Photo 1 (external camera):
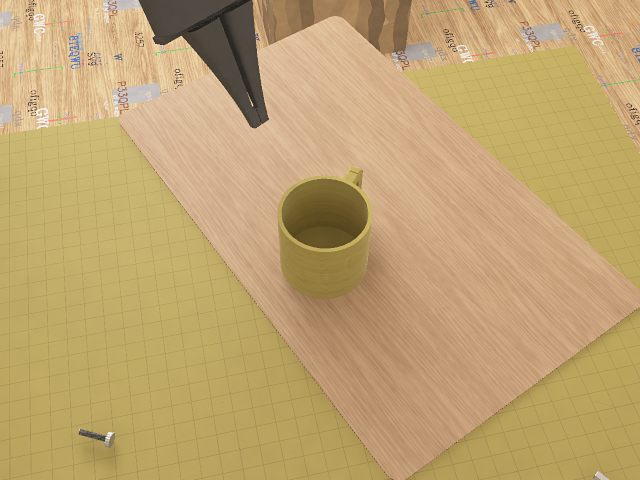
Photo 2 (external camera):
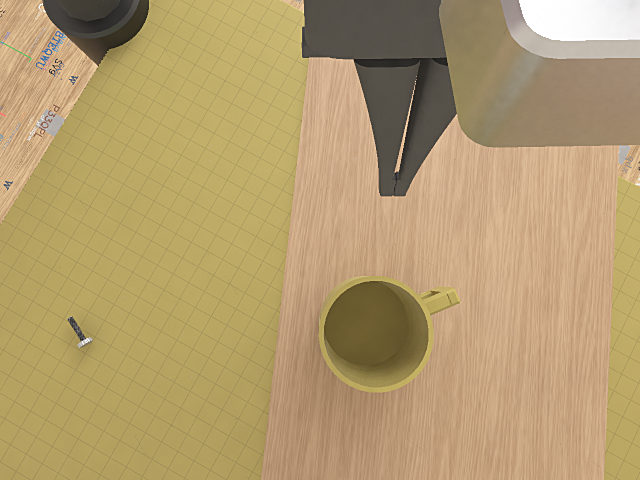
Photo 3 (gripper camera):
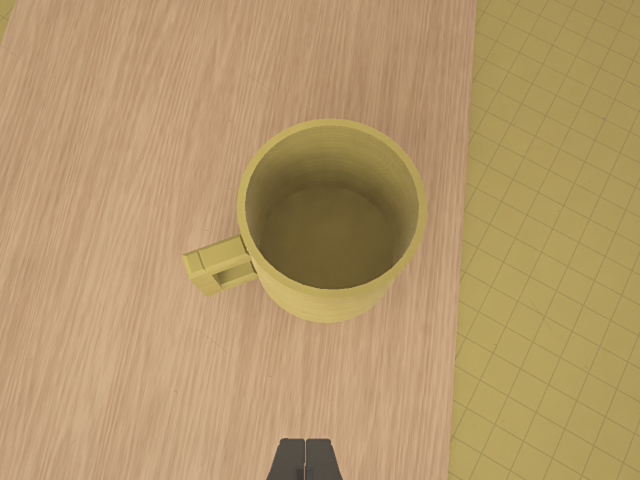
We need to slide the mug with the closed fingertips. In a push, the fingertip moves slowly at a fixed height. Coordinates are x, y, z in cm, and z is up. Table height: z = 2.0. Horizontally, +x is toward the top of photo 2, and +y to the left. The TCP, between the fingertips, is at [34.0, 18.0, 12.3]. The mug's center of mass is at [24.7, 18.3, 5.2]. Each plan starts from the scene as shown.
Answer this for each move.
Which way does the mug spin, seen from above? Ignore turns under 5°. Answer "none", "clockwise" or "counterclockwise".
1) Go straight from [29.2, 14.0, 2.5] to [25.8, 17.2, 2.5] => none
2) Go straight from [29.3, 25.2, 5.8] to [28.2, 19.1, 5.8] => clockwise
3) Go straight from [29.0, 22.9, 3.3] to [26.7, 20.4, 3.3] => none
